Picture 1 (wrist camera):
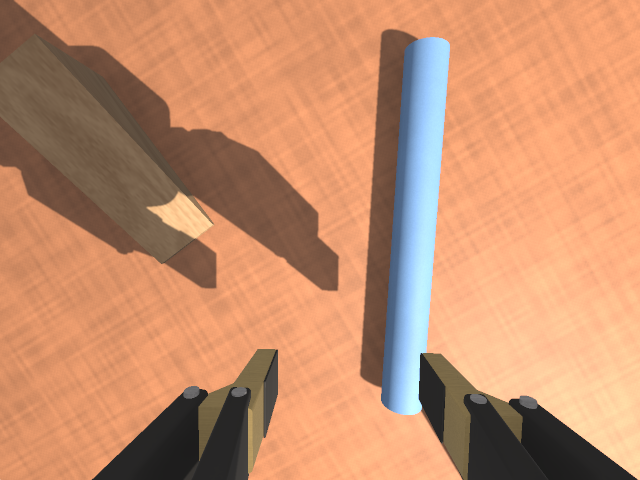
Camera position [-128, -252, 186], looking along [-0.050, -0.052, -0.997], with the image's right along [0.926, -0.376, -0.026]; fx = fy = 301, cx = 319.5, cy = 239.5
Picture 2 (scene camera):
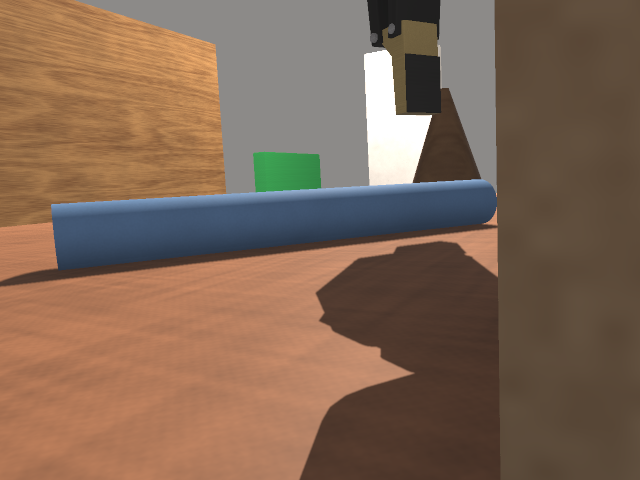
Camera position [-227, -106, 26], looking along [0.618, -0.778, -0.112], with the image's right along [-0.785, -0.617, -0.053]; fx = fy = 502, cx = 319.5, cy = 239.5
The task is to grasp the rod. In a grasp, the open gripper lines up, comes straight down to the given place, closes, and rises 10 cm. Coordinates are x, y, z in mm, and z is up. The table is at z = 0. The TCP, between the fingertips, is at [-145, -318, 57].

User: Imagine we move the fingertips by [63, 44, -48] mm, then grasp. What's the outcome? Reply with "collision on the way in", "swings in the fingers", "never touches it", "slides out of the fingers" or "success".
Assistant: success

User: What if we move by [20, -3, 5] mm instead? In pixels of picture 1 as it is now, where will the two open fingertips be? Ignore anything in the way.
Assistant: [322, 367] and [470, 371]

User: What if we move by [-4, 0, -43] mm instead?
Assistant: [284, 337] and [391, 340]
